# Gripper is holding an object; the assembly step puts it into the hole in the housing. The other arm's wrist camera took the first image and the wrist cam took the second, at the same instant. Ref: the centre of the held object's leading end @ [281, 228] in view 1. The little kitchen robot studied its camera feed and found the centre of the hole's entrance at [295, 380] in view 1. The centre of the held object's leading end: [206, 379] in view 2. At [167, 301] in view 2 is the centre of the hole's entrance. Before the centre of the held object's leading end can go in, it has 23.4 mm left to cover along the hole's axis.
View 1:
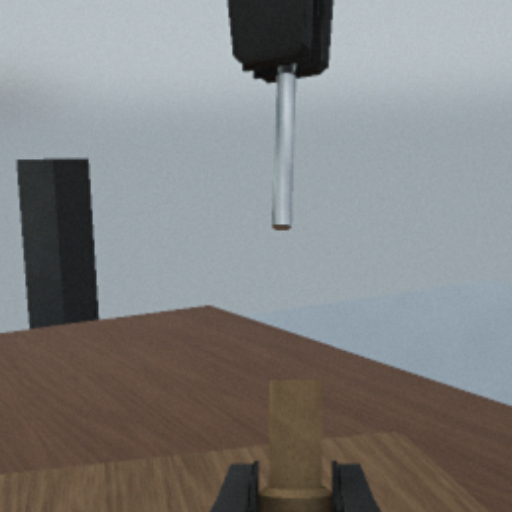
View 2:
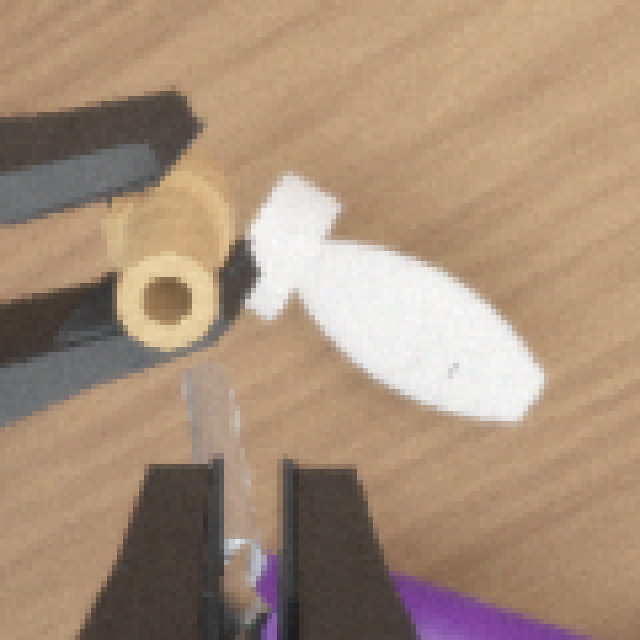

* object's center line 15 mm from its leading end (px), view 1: [284, 136]
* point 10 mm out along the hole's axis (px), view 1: [295, 312]
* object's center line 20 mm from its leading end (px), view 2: [228, 520]
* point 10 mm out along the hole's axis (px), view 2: [166, 351]
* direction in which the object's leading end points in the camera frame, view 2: [-0.09, -0.22, 0.97]
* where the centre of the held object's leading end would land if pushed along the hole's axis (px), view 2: [203, 257]
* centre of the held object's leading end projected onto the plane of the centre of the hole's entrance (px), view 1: [280, 381]

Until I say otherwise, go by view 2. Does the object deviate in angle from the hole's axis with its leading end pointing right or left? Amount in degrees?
3° left

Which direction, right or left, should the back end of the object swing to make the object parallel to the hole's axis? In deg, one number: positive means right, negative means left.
-3

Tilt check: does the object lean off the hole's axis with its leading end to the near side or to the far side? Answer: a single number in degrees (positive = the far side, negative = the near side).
0

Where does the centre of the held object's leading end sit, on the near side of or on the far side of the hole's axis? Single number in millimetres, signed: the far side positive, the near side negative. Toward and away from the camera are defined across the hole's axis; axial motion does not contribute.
-4

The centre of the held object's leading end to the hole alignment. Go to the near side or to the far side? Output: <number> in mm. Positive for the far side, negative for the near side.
4

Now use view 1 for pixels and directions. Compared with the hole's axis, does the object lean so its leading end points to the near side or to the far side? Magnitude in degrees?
3° to the near side

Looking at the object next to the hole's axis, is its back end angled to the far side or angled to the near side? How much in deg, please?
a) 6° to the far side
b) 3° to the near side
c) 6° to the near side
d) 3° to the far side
d
